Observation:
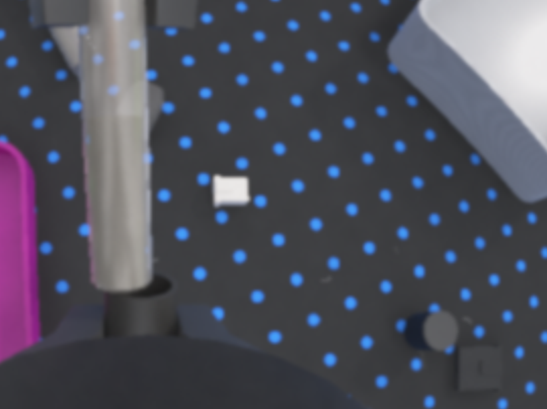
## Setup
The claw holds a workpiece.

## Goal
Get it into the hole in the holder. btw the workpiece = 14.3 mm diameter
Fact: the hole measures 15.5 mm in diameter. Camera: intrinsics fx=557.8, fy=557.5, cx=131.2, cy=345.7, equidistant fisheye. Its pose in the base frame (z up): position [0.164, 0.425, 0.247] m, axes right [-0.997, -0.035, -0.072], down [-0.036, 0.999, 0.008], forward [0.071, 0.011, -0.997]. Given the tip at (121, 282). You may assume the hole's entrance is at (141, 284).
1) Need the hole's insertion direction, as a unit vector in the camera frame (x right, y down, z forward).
[0.00, 0.87, 0.49]

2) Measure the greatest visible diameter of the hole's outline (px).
63 px

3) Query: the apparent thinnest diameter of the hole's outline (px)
25 px

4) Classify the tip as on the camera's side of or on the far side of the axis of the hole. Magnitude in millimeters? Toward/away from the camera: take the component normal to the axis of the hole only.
camera's side, 1.2 mm

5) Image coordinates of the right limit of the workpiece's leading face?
(148, 281)

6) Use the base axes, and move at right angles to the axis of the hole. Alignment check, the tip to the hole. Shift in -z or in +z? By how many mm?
-z, 1.4 mm

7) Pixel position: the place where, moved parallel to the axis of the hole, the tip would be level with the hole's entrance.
(121, 286)

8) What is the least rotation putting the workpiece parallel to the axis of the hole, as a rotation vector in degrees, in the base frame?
[-1, -1, -1]

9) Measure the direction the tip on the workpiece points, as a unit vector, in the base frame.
[-0.03, 0.88, -0.47]

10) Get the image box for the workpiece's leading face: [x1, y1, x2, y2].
[95, 272, 148, 292]

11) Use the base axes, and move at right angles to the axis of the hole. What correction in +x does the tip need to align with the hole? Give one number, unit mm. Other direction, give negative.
-4.6

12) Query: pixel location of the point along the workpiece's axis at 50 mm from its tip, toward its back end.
(113, 72)

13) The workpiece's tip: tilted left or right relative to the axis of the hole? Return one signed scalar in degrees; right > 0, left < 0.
2

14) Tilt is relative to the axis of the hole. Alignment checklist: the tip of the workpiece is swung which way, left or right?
right

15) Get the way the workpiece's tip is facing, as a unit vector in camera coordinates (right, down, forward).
[0.03, 0.88, 0.48]

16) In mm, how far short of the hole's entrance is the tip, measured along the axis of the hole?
1.2 mm
